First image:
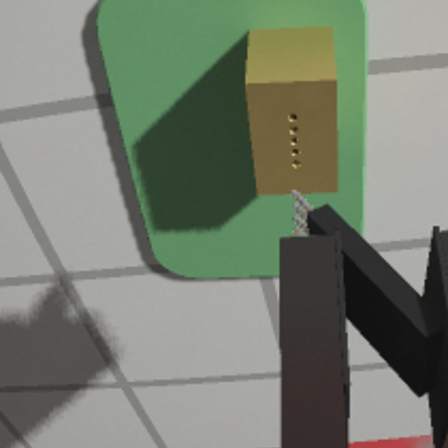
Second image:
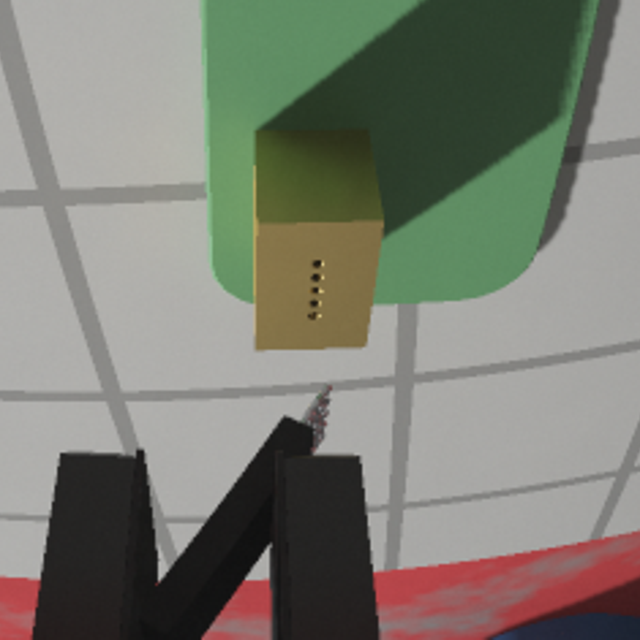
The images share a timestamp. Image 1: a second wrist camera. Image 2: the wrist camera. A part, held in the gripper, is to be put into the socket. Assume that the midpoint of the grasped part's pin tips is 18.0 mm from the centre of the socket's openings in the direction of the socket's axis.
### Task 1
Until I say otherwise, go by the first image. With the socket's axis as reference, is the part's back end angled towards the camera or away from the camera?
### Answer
Towards

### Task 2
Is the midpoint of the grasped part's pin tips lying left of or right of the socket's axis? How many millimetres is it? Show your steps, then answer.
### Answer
Tip at [295, 217], socket at [294, 141]
Gap along the axis ≈ 18.0 mm
Pushed straight in, it lands at [294, 141]
Its miss has a component of 0.0 px right
Scale that way ≈ 5.89 px/mm
Offset = 0.0 / 5.89 = 0.0 mm
Final answer: 0.0 mm

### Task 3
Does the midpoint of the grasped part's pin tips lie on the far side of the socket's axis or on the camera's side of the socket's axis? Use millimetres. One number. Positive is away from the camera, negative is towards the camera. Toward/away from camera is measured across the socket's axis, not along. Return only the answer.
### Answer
0.0

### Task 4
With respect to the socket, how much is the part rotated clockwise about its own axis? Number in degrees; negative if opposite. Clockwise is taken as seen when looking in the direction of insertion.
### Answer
0

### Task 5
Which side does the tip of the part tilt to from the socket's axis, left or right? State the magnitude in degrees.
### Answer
32° left

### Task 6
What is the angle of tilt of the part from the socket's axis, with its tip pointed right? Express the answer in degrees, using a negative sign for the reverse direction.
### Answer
-32

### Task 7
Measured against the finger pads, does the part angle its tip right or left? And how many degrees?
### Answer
32° left
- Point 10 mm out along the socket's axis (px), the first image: [294, 181]
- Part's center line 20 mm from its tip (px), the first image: [373, 299]
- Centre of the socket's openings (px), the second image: [315, 291]
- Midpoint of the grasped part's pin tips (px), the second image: [325, 410]
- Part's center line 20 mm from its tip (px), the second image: [228, 549]
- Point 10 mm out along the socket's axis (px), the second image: [320, 354]
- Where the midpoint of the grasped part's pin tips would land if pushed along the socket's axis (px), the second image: [315, 291]
